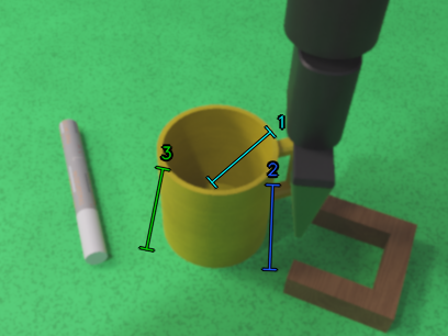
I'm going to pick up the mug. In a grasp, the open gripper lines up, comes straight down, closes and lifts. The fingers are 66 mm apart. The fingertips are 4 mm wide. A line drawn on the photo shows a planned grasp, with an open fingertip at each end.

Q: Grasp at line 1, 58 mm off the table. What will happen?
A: It's held firmly, and lifts cleanly.
